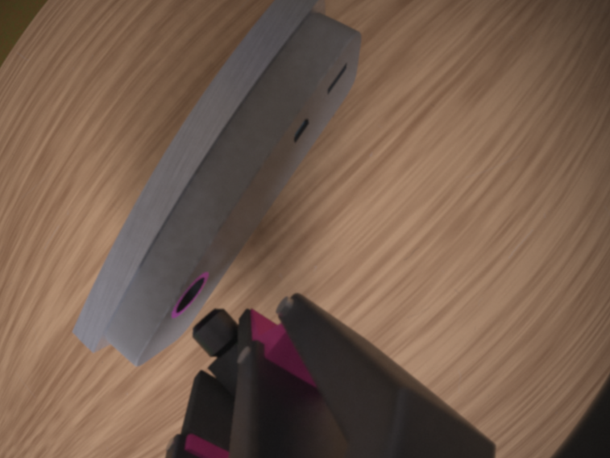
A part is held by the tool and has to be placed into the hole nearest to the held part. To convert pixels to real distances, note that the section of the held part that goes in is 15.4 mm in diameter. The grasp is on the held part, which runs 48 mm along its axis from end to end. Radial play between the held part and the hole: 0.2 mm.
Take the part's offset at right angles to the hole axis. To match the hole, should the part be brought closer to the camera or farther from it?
Closer
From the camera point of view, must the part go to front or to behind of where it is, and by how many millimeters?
To front, 4.1 mm
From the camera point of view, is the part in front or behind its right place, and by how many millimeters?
Behind, 4.1 mm
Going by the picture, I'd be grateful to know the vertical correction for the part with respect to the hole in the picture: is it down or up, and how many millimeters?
Up, 3.4 mm
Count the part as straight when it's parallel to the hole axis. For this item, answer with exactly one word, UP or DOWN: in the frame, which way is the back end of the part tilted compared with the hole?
DOWN
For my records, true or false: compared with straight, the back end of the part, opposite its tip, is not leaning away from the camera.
False
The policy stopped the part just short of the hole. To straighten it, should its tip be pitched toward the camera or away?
Its tip should be pitched away from the camera.
